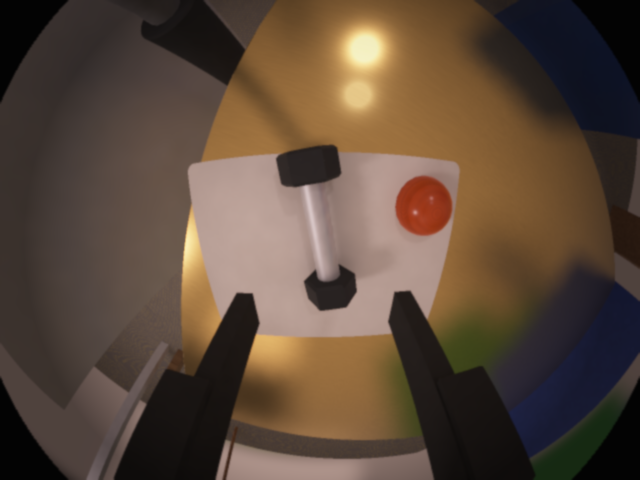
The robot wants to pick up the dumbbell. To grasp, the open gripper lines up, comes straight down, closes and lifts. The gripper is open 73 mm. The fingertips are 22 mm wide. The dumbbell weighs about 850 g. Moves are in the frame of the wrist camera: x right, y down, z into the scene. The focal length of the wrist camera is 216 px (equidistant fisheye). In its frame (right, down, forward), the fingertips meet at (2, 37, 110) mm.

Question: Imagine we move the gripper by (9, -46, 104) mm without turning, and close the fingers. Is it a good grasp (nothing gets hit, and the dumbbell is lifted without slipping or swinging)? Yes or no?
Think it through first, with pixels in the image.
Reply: Open fingertips: (294, 230) and (367, 230)
Their height above the table: 22 mm
Way in: clear.
The fingers overlap it by 15 mm from their tips.
Width at the pads: 25 mm
Once gripped, the pads press on it head-on.
Weight: about 850 g
Center of mass: (320, 232), 1 mm horizontally from the middle of where it's gripped
The pads can hold that.
Answer: Yes

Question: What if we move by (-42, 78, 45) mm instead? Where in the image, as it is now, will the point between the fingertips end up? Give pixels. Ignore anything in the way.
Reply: (272, 376)

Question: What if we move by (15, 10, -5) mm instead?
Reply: (352, 330)

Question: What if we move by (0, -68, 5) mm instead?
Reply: (323, 183)

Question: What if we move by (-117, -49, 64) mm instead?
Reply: (193, 227)

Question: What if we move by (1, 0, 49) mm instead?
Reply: (323, 289)

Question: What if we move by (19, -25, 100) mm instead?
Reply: (341, 252)

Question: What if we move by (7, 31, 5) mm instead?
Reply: (334, 354)

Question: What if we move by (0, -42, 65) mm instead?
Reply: (322, 233)
